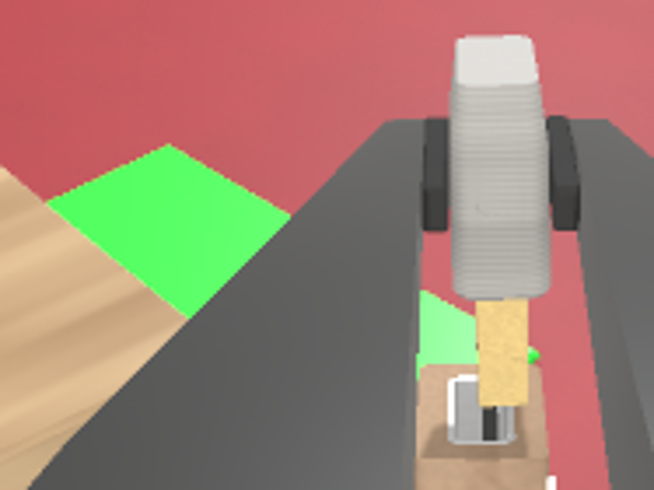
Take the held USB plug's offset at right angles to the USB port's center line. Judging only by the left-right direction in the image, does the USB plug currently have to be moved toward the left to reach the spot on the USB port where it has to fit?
Yes
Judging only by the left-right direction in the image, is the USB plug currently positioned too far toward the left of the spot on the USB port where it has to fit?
No
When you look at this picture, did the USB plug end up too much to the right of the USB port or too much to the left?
right
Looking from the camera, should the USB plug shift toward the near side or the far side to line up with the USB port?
Near side
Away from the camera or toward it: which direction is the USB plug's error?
Away from the camera.
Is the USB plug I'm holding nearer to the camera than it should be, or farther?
It's farther than it should be.
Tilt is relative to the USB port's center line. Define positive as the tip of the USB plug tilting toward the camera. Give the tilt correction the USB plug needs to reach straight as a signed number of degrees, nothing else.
2
